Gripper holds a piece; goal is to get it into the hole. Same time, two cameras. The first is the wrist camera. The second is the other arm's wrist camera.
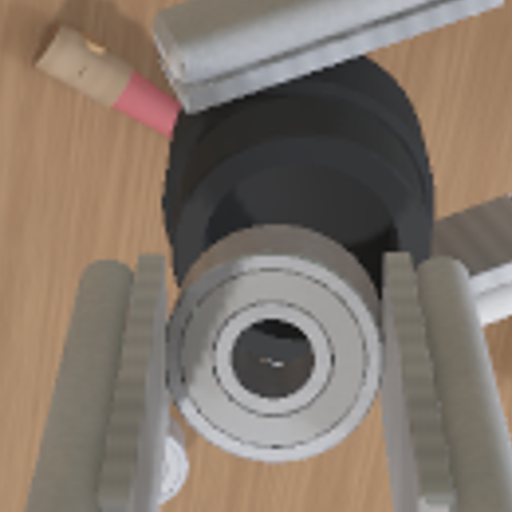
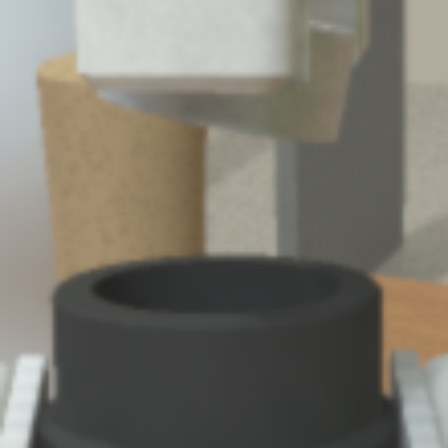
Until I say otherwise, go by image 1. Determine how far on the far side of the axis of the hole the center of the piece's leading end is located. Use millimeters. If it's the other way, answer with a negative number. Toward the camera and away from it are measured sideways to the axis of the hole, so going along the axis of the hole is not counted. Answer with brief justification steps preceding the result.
Image 1: leading end at [277, 325], hole at [300, 254]
Image 2: leading end at [217, 115], hole at [217, 285]
Let g be the gap along the axis, d the offset away from image 1's camera, and s the offset to the right in image 1
s ≈ -2.4 mm
In image 1 it looks 6.4 mm out along the axis: 0.47 g + 0.88 d + 0.01 s = 6.4
In image 2 it looks 13.3 mm out along the axis: 0.98 g + 0.05 d - 0.2 s = 13.3
Solving: g = 13.1 mm, d = 0.3 mm
Final answer: 0.3

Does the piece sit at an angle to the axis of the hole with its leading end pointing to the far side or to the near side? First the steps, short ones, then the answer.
Leading end at [277, 325]
10 mm back along its center line: [271, 365]
If it were straight, that would be at [278, 386]
The difference has a component of 19.7 px to the near side
At about 10.15 px/mm, that's 19.7 / 10.15 = 1.9 mm
Its rear end leans asin(1.9 / 10) = 11° that way, so its leading end points to the far side
Final answer: Far side

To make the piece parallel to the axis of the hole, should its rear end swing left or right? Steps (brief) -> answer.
Leading end at [277, 325]
10 mm back along its center line: [271, 365]
If it were straight, that would be at [278, 386]
The difference has a component of 6.0 px left
At about 11.82 px/mm, that's 6.0 / 11.82 = 0.5 mm
Its rear end leans asin(0.5 / 10) = 3° that way, so its leading end points right
Final answer: Right
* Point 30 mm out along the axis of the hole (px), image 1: [308, 429]
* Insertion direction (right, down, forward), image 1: [-0.01, -0.37, 0.93]
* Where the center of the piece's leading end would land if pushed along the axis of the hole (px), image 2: [219, 278]
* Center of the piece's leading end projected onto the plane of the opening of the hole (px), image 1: [277, 258]

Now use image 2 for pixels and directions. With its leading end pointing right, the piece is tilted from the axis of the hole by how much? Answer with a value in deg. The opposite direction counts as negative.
-12

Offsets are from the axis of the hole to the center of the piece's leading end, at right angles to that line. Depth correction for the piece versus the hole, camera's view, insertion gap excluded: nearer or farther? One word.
nearer

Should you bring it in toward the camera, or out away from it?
In toward the camera
